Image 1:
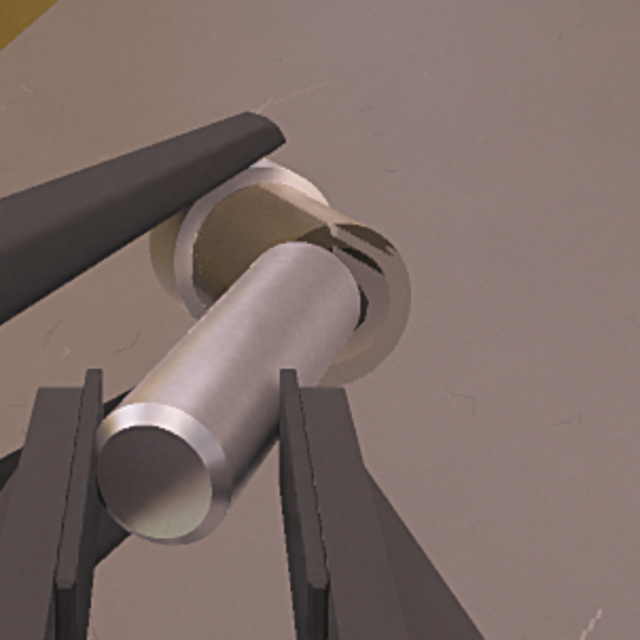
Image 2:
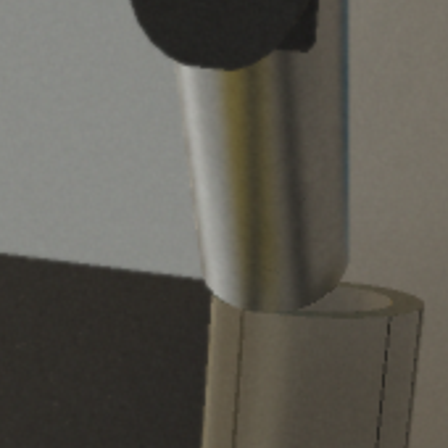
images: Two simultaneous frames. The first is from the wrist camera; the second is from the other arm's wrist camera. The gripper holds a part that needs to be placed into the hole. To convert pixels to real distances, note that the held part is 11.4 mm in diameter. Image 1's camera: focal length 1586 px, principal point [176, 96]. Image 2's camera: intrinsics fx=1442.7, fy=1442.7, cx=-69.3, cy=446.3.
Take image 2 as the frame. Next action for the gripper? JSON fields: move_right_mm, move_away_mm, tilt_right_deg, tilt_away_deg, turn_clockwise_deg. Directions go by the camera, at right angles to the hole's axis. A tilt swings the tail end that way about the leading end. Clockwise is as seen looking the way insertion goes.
{"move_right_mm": 3.5, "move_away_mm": 3.9, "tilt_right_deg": 5, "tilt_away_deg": 40, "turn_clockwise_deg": 0}
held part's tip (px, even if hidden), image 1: [305, 294]
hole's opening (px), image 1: [335, 305]
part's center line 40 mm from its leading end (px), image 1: [153, 481]
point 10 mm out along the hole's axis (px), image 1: [381, 336]
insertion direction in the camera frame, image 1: [-0.33, -0.16, 0.93]
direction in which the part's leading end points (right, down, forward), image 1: [0.35, -0.23, 0.91]
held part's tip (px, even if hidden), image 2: [274, 266]
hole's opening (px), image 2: [316, 297]
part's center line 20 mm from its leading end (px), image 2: [262, 73]
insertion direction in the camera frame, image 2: [-0.01, 0.96, 0.29]
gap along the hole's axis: 0.0030 m
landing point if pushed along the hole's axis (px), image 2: [271, 304]
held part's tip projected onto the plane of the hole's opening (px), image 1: [293, 286]
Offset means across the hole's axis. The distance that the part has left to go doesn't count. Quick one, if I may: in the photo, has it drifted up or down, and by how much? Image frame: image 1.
Up, 2.4 mm
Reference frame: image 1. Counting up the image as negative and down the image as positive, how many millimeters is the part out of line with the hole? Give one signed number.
-2.4 mm
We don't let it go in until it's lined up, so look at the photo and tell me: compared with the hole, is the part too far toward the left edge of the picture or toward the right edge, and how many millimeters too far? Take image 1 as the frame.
Toward the left edge, 4.6 mm
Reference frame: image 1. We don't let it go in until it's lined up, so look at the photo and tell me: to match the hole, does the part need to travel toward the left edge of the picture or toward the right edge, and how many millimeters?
Toward the right edge, 4.6 mm
